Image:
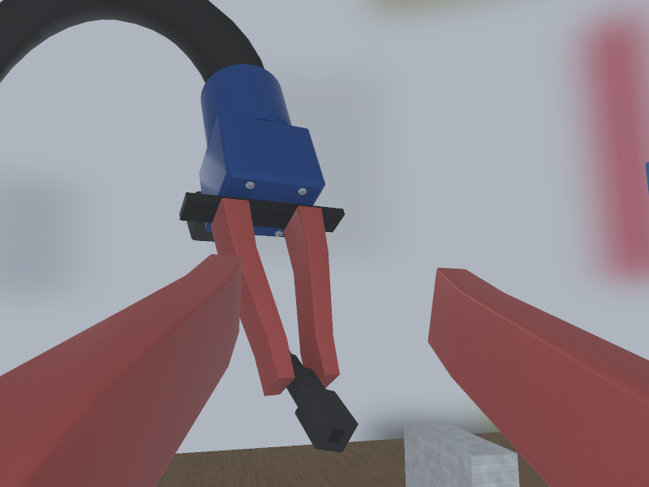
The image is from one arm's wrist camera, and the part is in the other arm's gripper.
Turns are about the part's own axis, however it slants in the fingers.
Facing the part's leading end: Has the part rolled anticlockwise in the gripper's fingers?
No
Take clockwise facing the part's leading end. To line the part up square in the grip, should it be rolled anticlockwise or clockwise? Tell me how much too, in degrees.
18 degrees anticlockwise
